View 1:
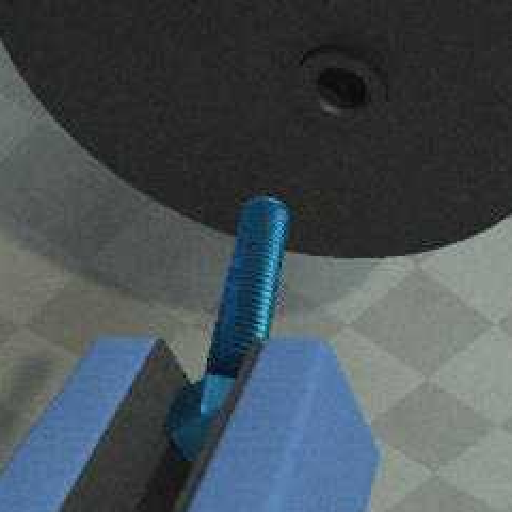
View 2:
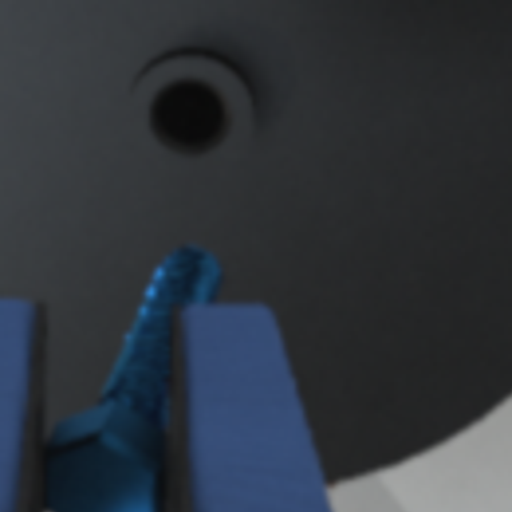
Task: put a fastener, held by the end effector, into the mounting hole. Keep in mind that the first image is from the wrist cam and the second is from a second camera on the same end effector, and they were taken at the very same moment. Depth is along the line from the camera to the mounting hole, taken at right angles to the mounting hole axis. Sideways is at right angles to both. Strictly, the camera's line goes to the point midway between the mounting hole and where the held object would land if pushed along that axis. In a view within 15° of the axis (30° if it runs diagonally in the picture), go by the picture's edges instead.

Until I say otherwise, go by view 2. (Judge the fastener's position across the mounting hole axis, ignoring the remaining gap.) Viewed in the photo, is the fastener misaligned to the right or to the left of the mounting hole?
Right

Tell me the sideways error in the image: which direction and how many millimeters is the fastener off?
Right, 2.8 mm

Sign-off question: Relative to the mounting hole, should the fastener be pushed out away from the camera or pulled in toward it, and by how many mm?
In toward the camera, 2.5 mm

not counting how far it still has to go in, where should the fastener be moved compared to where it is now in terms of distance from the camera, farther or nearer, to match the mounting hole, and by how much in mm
nearer, 2.5 mm

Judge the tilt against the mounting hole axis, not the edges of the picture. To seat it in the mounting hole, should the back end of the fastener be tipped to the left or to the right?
right

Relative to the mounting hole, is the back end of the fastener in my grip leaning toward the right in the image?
No

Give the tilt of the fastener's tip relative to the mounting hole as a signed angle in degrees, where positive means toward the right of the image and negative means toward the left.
+6°
